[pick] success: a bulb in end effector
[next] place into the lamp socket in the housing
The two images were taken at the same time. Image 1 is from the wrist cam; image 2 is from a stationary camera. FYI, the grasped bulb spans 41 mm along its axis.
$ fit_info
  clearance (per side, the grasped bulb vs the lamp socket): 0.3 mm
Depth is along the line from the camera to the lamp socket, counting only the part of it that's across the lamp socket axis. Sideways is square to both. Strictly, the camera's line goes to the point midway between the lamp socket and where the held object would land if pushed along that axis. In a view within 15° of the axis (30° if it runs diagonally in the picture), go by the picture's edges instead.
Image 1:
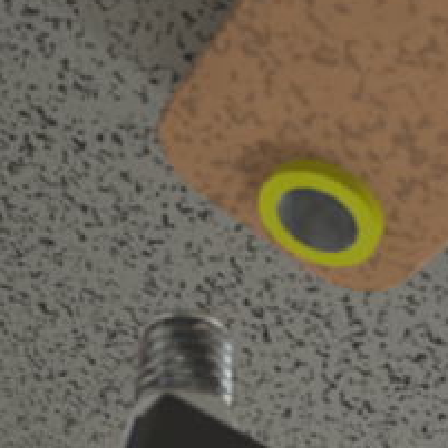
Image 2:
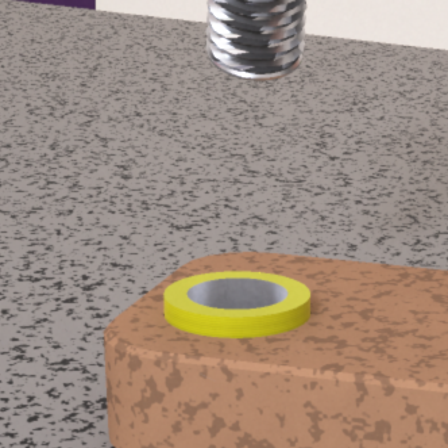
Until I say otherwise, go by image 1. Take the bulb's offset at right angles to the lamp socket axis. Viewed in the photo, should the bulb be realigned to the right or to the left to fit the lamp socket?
Right

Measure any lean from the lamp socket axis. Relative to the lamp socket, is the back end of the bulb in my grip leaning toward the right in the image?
Yes

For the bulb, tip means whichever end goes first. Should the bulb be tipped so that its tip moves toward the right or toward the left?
Its tip should move toward the right.

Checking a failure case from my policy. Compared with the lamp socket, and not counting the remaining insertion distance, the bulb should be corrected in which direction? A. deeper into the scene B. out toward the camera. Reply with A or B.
A
